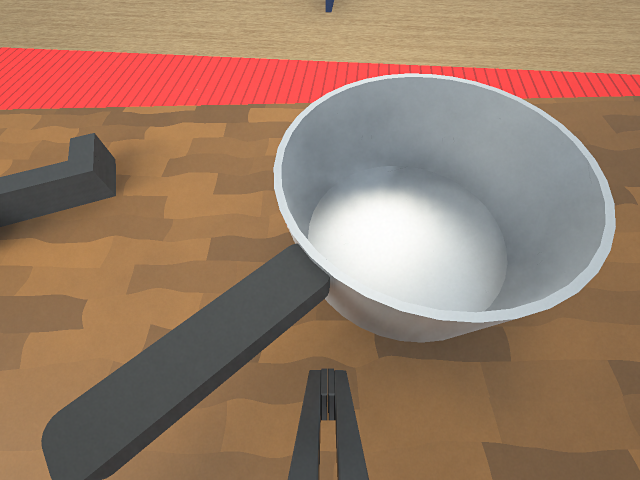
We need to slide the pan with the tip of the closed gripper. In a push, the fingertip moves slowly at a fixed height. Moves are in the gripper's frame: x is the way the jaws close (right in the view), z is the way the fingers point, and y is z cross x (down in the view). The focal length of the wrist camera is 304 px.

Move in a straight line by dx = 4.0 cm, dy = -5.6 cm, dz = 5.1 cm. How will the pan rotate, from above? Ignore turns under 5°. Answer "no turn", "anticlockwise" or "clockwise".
no turn

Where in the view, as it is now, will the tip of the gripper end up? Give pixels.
(402, 225)

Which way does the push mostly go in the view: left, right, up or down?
up

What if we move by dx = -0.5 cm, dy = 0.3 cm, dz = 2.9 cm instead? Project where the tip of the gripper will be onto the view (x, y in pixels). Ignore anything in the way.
(318, 348)

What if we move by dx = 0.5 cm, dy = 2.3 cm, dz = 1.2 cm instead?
(339, 409)

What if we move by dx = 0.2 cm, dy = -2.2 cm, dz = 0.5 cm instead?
(332, 323)

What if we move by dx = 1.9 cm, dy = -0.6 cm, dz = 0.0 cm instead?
(373, 367)
